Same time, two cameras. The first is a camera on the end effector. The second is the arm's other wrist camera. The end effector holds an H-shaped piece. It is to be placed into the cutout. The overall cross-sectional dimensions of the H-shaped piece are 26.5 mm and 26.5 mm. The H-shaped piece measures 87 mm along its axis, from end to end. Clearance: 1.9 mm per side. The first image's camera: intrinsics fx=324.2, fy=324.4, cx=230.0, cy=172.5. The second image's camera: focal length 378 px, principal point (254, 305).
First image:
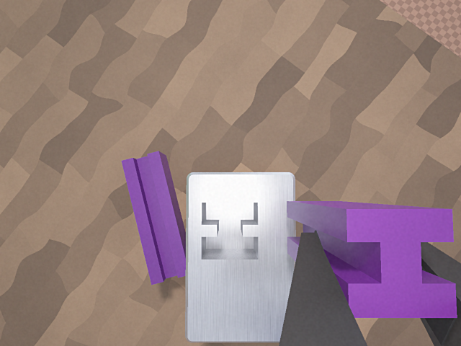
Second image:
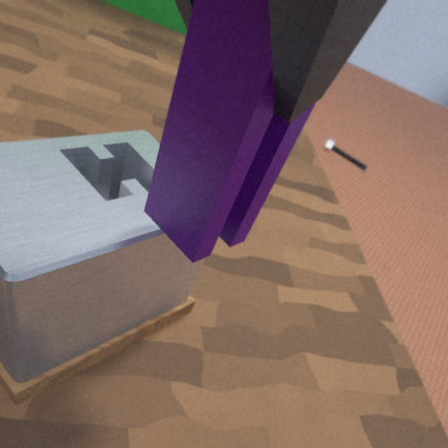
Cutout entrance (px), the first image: (229, 230)
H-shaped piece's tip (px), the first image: (312, 226)
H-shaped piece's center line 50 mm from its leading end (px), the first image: (347, 241)
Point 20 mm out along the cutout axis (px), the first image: (229, 235)
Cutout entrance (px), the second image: (117, 168)
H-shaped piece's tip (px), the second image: (196, 226)
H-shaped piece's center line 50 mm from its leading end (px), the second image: (248, 89)
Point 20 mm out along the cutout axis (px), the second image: (125, 121)
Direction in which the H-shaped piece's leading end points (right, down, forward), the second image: [-0.39, 0.60, 0.70]
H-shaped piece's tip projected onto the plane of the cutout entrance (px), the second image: (191, 239)
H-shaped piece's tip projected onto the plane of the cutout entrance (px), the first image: (309, 225)
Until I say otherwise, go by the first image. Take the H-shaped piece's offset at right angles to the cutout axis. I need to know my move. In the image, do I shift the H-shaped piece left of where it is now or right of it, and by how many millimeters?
Left of it, 42.8 mm
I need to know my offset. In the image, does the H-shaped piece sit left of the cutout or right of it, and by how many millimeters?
Right of it, 42.8 mm
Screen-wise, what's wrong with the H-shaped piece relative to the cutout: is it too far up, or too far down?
It's too far up on the screen.
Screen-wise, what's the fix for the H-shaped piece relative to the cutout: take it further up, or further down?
Take it further down on the screen.
